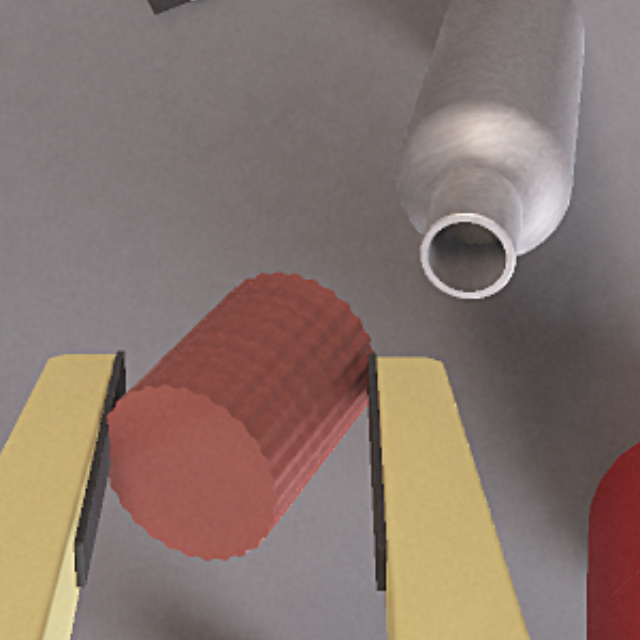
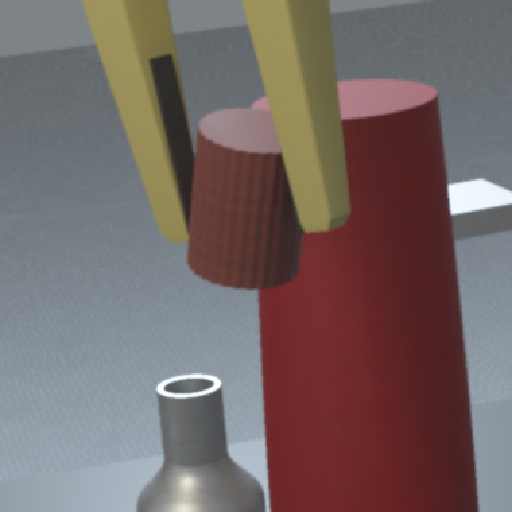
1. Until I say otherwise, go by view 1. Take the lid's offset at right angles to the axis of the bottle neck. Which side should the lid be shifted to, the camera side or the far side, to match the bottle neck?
The camera side, 3.8 mm.

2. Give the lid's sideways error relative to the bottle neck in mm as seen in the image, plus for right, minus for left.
-15.1 mm

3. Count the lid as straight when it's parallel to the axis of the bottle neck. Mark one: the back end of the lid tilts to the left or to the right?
left
